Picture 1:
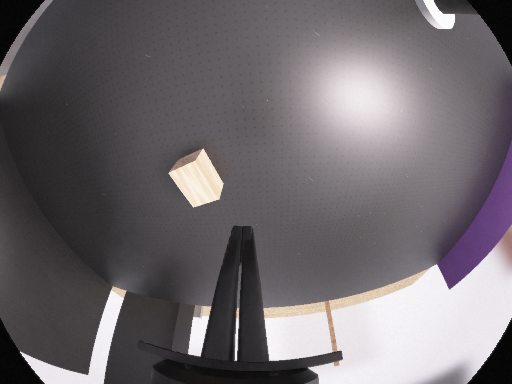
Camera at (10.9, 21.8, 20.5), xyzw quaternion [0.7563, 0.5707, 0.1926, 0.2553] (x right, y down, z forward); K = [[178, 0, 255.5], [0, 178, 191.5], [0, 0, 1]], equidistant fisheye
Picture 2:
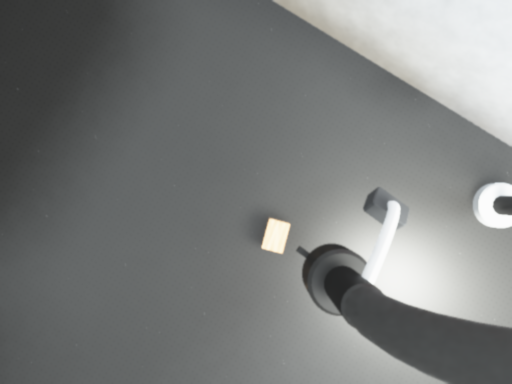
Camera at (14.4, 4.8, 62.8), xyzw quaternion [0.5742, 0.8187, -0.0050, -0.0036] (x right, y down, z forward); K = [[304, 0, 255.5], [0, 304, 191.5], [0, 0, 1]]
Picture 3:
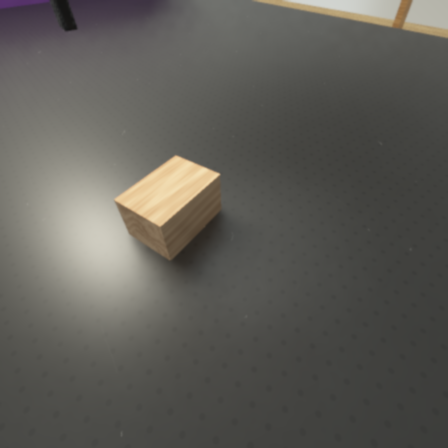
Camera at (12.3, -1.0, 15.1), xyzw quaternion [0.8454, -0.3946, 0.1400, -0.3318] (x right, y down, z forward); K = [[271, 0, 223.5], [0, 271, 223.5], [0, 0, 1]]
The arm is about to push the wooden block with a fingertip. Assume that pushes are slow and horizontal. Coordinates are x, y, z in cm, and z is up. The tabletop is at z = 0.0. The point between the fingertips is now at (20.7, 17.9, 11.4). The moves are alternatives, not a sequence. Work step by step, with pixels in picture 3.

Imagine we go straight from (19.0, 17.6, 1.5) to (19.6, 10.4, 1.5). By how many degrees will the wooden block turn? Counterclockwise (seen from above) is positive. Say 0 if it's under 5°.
Center of mass: (173, 205)
Path: (105, 181) to (171, 218)
Looking along the push, its line passes 0.9 cm right of the center of mass.
Pushing on the right turns it counterclockwise.
Answer: 44

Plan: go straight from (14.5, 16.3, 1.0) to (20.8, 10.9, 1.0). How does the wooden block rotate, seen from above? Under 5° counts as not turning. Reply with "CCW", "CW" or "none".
Center of mass: (173, 205)
Path: (64, 226) to (180, 211)
The line of the push goes through the center of mass.
The fingertip meets that side 45° from head-on, so it slides along it, and the force ends up right of the center of mass.
That turns it counterclockwise.
Answer: CCW

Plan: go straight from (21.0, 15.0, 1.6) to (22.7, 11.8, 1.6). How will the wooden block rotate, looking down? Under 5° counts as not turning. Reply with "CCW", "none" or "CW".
Center of mass: (173, 205)
Path: (145, 181) to (189, 187)
Looking along the push, its line passes 2.3 cm left of the center of mass.
Pushing on the left turns it clockwise.
Answer: CW

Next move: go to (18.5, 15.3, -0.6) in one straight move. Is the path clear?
Path of the gripper's tip: (68, 28) to (125, 216)
Height above the table: 11.4 cm to -0.6 cm
After 11.9 cm, a finger hits the table at (124, 204).
Answer: No

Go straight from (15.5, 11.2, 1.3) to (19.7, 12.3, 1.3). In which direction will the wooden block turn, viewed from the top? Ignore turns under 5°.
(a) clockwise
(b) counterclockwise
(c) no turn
Center of mass: (173, 205)
Path: (115, 250) to (156, 207)
Looking along the push, its line passes 1.3 cm left of the center of mass.
Pushing on the left turns it clockwise.
Answer: a
